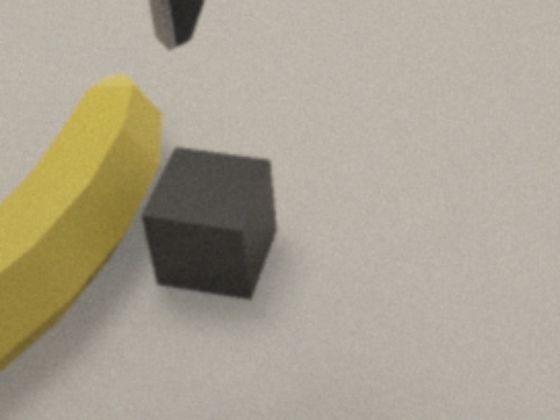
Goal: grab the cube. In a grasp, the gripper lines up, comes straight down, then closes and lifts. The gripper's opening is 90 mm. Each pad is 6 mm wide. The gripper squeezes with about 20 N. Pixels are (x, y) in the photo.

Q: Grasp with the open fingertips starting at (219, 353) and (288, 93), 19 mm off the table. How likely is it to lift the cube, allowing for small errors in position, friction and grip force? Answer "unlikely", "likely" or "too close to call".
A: too close to call
